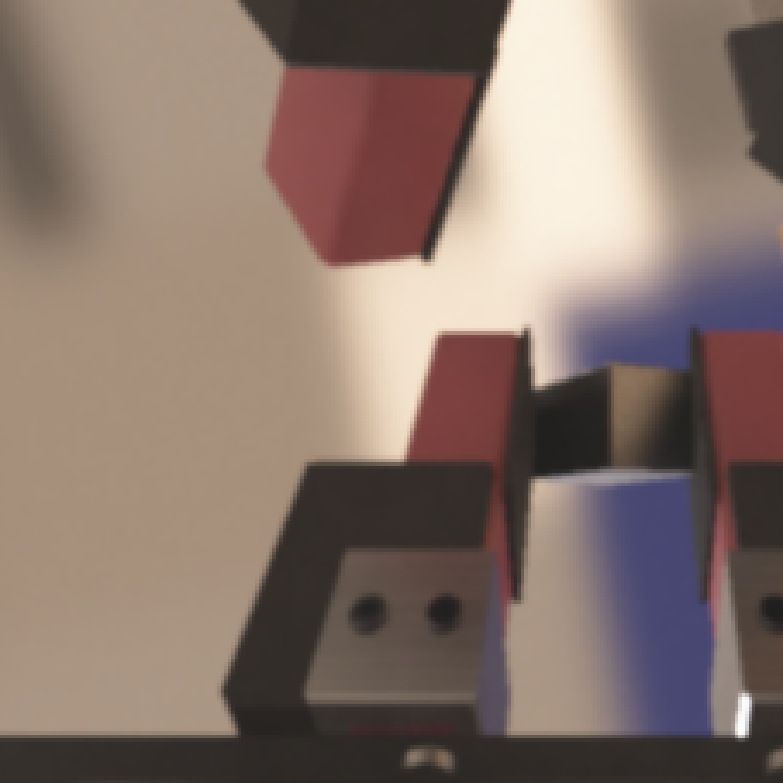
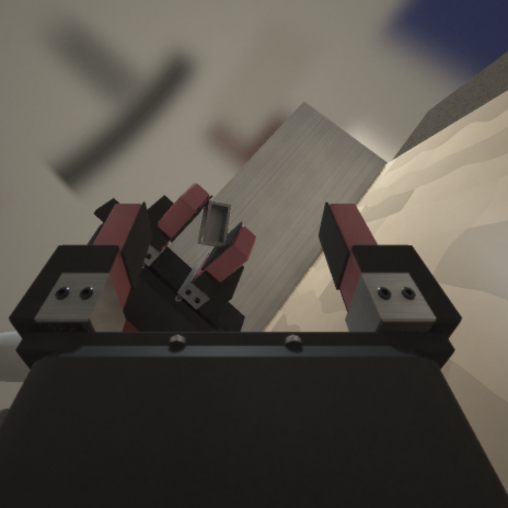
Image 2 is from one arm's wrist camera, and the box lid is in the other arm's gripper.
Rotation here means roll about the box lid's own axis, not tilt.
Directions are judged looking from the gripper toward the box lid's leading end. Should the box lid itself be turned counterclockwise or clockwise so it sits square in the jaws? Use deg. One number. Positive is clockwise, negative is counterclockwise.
-31
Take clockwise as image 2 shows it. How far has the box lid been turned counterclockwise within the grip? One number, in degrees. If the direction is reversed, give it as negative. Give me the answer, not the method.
31
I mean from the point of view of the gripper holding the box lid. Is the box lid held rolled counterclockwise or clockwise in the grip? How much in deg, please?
clockwise, 31°
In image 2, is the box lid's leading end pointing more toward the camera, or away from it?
toward
